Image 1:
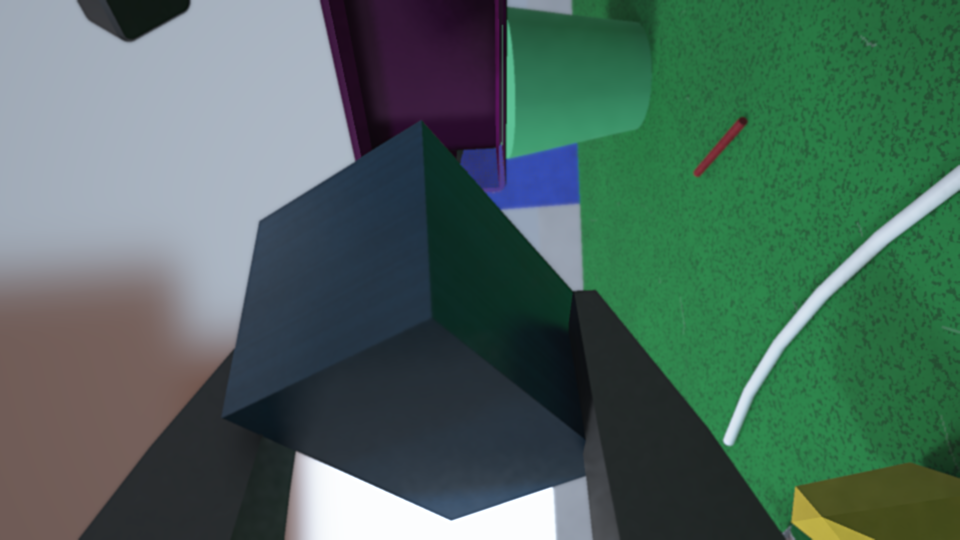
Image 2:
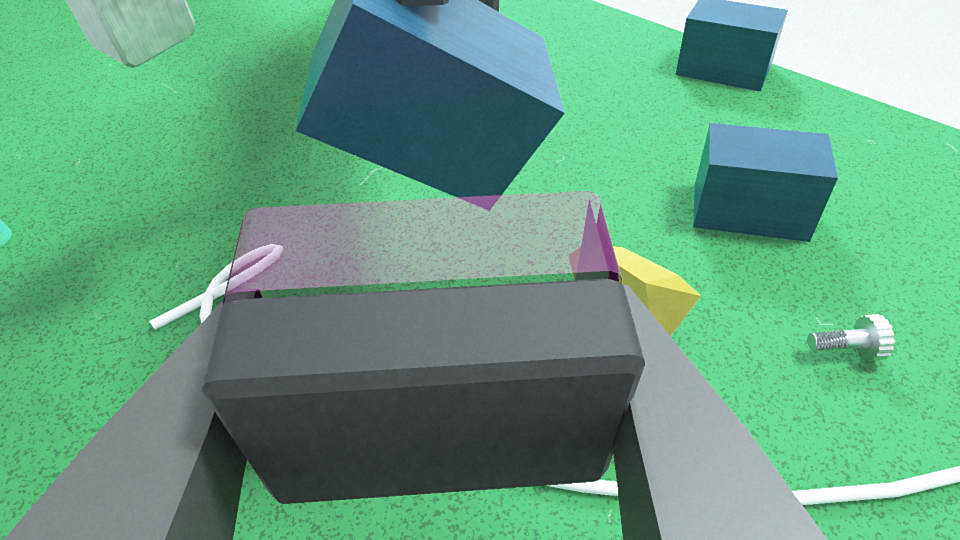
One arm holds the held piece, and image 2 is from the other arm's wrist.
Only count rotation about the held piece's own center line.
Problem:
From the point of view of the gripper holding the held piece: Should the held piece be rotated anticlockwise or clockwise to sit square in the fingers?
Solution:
clockwise
